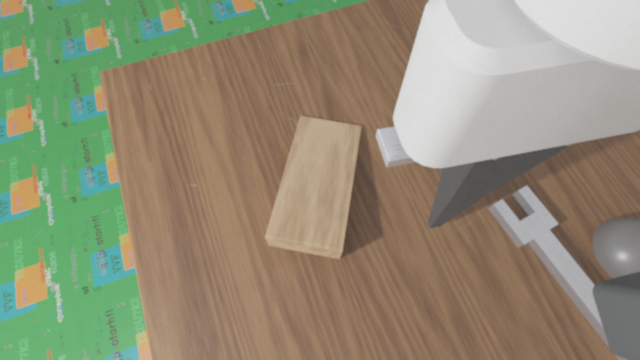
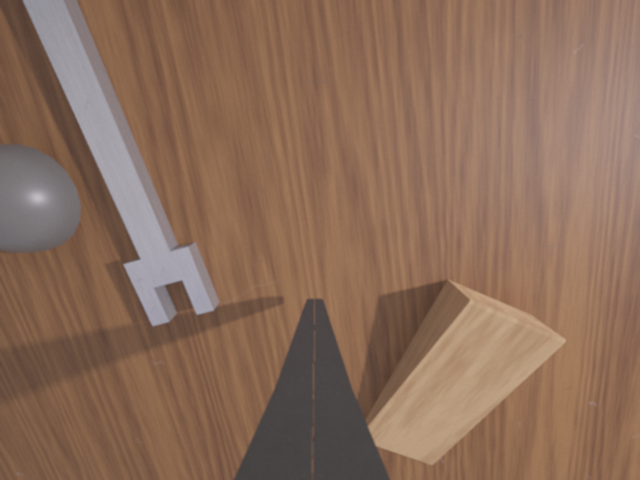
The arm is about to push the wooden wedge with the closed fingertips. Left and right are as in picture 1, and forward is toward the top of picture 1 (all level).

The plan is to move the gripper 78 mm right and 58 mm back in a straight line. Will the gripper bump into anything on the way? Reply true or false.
false
